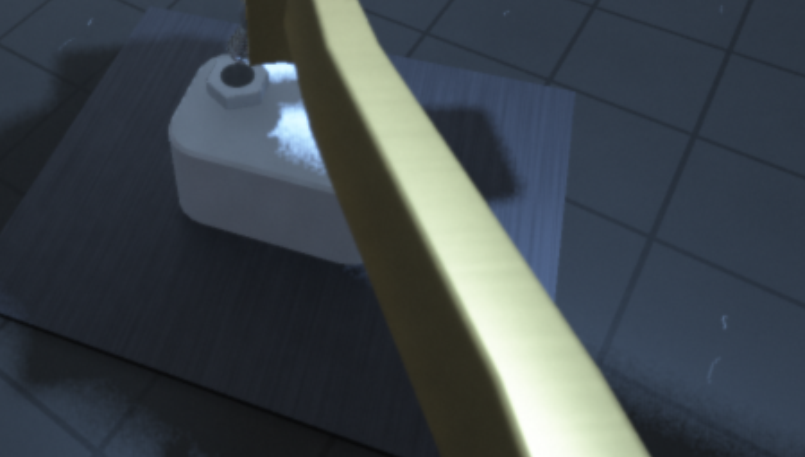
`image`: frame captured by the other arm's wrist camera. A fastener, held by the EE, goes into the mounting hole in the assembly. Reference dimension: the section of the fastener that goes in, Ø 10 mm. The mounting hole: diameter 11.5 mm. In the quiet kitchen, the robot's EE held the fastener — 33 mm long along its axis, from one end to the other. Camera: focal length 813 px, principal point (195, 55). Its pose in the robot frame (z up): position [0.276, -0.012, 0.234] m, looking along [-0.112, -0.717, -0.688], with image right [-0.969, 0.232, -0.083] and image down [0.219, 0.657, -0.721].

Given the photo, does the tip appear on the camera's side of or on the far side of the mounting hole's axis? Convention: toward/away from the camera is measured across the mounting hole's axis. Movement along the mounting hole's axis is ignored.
Camera's side

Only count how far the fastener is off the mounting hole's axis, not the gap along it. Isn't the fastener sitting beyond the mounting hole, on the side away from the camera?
No

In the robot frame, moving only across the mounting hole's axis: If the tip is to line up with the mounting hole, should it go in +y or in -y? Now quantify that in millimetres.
-y, 3.3 mm

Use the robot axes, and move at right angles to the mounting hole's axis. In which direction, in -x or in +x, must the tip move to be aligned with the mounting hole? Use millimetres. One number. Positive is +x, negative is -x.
0.8

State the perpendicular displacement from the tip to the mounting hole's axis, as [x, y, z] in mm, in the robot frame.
[0.8, -3.3, 0.0]

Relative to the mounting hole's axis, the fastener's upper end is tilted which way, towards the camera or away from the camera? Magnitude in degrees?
Towards, 23 degrees

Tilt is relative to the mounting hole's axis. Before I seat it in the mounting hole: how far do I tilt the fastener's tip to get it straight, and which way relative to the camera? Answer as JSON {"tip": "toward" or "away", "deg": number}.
{"tip": "toward", "deg": 23}

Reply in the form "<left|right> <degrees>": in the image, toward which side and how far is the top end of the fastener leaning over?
right 22

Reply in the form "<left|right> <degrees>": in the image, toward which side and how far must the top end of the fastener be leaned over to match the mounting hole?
left 22

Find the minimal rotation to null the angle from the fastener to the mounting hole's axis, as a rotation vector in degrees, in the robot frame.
[27, 18, 0]

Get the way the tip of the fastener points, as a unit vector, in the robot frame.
[0.29, -0.44, -0.85]
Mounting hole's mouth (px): (237, 75)
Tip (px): (240, 49)
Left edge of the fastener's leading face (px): (226, 48)
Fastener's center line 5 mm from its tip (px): (246, 43)
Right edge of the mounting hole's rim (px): (255, 74)
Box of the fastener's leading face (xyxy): [226, 35, 254, 63]

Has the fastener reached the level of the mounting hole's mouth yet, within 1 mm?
No
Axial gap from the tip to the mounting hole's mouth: 14.2 mm
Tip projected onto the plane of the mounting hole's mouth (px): (242, 81)
